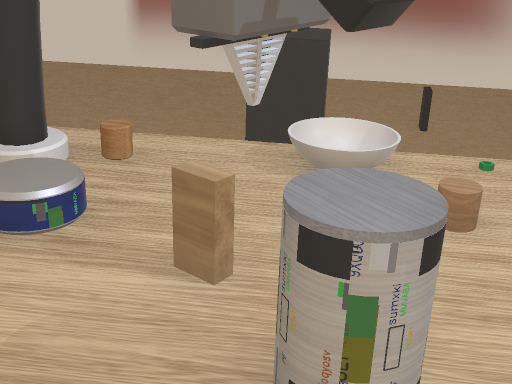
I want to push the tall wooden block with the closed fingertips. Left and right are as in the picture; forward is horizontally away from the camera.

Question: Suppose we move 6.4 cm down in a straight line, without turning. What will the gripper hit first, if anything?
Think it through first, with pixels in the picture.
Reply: Path of the gripper's tip: (253, 104) to (250, 189)
Height above the table: 10.7 cm to 4.2 cm
Nothing is in the way.
Answer: Nothing
